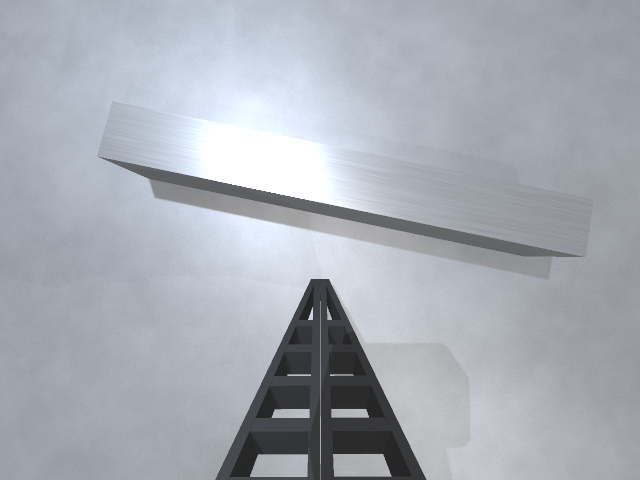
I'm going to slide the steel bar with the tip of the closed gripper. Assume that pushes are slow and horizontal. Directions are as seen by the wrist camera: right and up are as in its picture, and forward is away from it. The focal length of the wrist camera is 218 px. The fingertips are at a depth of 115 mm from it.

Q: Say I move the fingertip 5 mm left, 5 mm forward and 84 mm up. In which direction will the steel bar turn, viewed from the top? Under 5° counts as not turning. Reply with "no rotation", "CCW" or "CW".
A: CW
